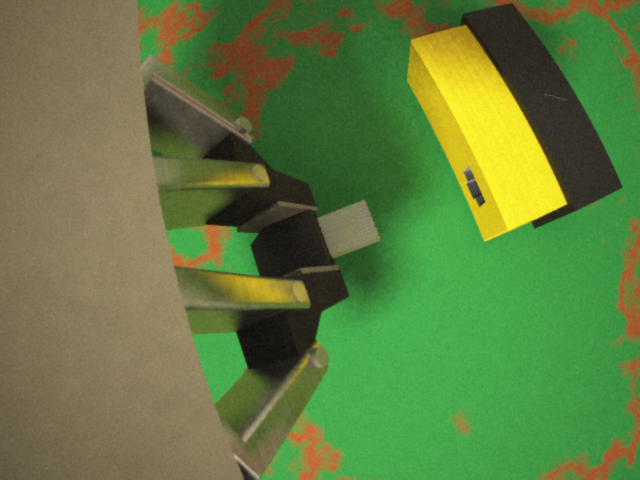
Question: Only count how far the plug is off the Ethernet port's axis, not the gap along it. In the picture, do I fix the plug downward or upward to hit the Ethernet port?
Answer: Fix it downward in the picture.
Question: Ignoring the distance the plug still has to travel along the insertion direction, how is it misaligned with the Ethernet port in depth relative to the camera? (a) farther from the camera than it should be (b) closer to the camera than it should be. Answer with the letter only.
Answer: b
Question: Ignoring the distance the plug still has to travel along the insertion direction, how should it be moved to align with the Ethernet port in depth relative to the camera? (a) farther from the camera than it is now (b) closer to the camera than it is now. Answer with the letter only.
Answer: a
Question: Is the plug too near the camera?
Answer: Yes
